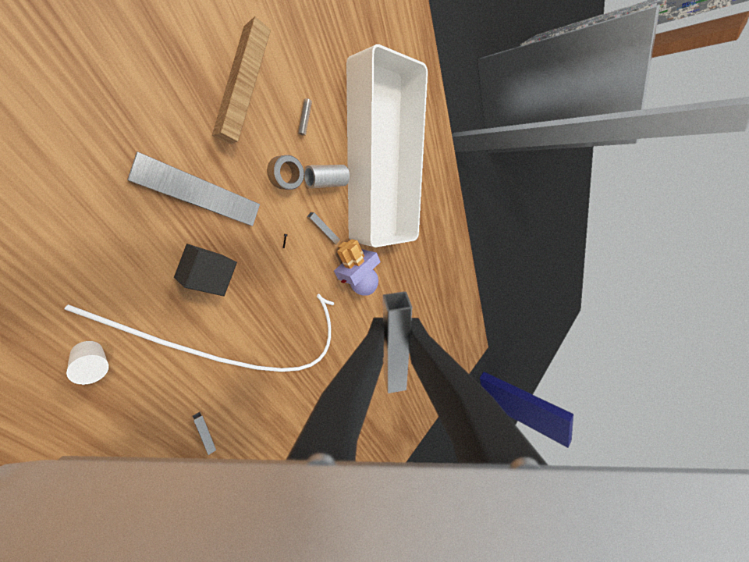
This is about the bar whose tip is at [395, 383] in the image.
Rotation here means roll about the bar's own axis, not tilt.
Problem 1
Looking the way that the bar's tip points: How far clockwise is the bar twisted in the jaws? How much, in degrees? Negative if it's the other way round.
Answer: -11
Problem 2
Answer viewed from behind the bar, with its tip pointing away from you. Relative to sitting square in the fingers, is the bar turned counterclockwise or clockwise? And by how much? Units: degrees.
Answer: Counterclockwise, 11°
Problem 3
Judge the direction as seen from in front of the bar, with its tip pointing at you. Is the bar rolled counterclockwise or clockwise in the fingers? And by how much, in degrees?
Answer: Clockwise, 11°
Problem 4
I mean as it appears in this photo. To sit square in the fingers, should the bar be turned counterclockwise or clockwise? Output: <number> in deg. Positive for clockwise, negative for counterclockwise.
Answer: 11
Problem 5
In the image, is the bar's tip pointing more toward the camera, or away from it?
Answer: Away
